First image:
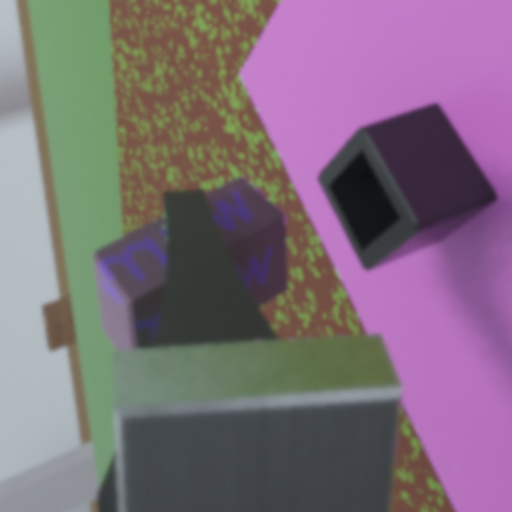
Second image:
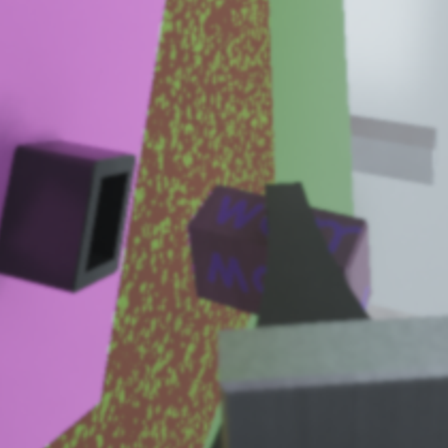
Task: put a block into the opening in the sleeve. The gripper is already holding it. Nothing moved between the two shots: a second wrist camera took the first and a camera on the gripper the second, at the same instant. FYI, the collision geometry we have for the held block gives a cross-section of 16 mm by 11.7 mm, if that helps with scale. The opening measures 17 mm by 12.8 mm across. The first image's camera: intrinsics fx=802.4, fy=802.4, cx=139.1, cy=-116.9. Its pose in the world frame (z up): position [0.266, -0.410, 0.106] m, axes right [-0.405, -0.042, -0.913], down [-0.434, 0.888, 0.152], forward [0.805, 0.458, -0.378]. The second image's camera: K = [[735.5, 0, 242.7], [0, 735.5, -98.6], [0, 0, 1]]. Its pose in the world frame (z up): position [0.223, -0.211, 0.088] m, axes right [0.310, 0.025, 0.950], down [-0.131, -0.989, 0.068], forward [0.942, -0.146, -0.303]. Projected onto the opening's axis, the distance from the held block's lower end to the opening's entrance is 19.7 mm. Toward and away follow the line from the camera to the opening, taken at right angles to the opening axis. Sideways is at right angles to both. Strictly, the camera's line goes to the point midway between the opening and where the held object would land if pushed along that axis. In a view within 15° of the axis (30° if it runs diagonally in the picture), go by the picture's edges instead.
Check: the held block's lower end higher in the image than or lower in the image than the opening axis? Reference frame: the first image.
Higher
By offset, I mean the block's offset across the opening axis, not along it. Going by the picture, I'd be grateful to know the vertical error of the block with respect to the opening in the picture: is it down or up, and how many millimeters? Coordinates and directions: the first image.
Up, 0.9 mm
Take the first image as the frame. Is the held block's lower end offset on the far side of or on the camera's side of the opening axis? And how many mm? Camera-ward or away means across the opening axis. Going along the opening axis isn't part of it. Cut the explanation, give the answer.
0.3 mm to the far side
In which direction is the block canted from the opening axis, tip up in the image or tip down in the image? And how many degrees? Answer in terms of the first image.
8° up
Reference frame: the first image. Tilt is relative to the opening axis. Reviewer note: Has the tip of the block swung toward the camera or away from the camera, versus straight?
The tip has swung 2° away from the camera.
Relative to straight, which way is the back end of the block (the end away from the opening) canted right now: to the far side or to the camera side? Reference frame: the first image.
Camera side
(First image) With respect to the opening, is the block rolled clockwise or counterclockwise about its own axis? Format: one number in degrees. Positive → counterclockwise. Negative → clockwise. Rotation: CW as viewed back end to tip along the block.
32
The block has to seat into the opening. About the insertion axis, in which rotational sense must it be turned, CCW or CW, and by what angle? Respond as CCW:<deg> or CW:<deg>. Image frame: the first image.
CW:32
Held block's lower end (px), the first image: (266, 230)
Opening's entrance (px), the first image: (362, 201)
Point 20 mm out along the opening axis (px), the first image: (267, 236)
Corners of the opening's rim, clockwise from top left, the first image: (362, 148), (401, 218), (361, 251), (327, 185)
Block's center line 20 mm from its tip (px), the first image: (169, 285)
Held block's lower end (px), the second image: (204, 238)
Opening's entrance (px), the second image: (108, 219)
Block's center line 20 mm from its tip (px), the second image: (304, 266)
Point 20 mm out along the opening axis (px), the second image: (204, 240)
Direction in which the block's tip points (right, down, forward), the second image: [-0.90, -0.04, 0.43]
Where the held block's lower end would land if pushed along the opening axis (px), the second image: (110, 217)
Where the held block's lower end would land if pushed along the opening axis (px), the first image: (358, 196)
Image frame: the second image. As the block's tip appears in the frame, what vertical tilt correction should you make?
Tip tilted down
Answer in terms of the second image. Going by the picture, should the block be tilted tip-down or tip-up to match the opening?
tip-down
